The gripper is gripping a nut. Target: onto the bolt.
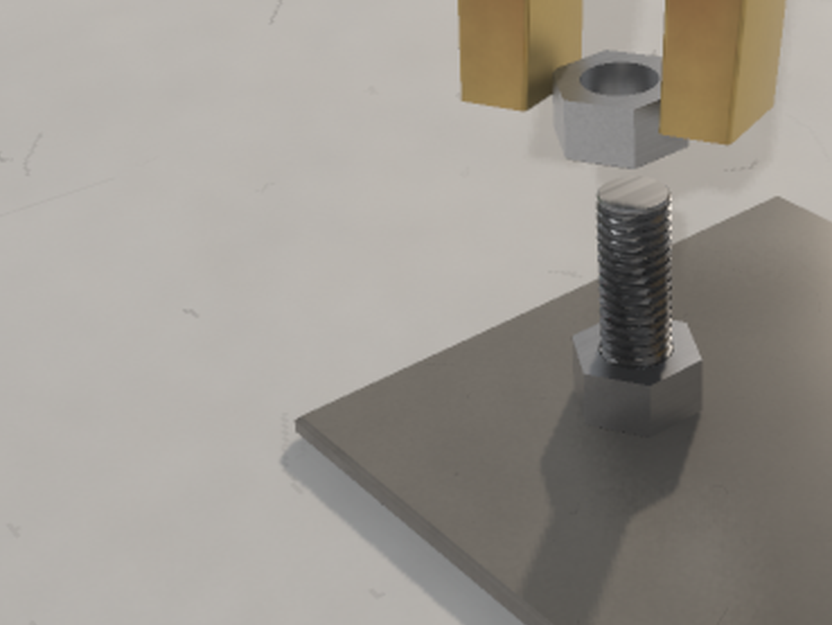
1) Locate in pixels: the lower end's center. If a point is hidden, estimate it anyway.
(620, 138)
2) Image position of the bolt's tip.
(633, 192)
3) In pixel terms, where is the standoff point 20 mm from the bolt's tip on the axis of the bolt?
(631, 51)
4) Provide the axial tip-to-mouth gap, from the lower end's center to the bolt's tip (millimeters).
6.4
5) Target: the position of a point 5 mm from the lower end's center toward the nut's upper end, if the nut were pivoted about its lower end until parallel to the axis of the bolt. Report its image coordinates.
(619, 103)
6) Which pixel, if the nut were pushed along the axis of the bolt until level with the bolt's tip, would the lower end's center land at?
(621, 181)
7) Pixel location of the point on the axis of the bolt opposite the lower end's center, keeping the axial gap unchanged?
(632, 148)
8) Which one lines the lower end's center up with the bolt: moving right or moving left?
right
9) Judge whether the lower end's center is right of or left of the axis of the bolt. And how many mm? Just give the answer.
1.5 mm left
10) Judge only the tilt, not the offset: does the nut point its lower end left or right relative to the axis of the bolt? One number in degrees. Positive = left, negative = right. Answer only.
0
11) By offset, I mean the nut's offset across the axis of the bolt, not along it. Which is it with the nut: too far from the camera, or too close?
Too far from the camera, 3.1 mm.
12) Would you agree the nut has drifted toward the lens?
No
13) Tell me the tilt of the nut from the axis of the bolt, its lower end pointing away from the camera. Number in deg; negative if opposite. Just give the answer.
0
